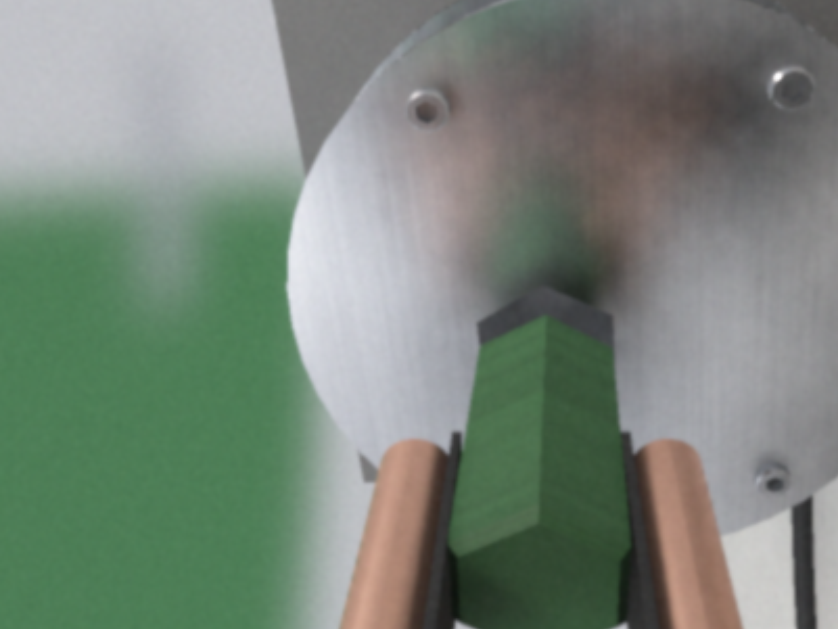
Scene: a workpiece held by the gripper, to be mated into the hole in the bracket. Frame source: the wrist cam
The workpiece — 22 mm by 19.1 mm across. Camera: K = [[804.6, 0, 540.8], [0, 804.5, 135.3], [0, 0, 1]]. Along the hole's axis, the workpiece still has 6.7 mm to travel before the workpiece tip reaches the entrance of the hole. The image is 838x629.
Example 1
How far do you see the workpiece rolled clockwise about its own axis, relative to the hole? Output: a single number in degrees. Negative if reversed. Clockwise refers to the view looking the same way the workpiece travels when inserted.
4
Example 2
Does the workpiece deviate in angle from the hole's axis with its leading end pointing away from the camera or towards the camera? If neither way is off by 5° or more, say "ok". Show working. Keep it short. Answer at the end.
If it were straight, the workpiece would be seen about 38° from end-on
It's seen about 38° from end-on
Its tail end leans 38 - 38 = 0°
Answer: ok
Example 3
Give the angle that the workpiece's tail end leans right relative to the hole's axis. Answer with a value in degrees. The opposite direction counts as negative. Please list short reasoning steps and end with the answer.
Leading end at (546, 373)
30 mm back along its center line: (540, 545)
If it were straight, that would be at (545, 545)
The difference has a component of 4.8 px left
At about 8.96 px/mm, that's 4.8 / 8.96 = 0.5 mm
Its tail end leans asin(0.5 / 30) = 1° that way, so its leading end points right
Answer: -1
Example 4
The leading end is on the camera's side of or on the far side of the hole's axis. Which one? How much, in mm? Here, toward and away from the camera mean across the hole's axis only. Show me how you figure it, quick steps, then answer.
Leading end at (546, 373), hole at (547, 352)
Gap along the axis ≈ 6.7 mm
Pushed straight in, it lands at (546, 346)
Its miss has a component of 5.8 px towards the camera
Scale that way ≈ 5.42 px/mm
Offset = 5.8 / 5.42 = 1.1 mm
Answer: 1.1 mm to the camera's side
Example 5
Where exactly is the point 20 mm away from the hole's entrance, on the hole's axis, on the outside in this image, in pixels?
(546, 445)
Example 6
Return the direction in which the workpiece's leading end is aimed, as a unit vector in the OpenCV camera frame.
[0.03, -0.36, 0.93]
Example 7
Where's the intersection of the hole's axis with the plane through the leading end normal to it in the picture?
(547, 379)
